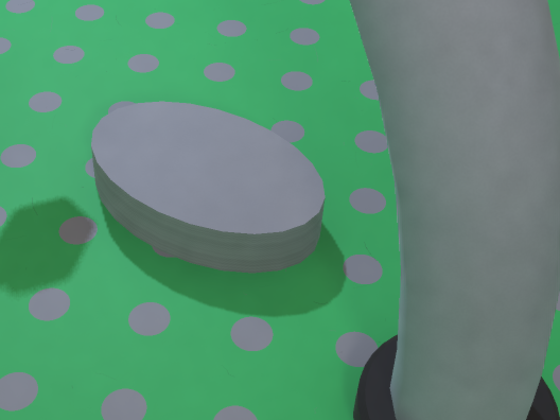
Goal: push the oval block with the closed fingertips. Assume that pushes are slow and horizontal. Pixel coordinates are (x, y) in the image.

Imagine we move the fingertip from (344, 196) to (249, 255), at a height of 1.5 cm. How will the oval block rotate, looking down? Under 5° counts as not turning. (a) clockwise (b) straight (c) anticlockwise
a
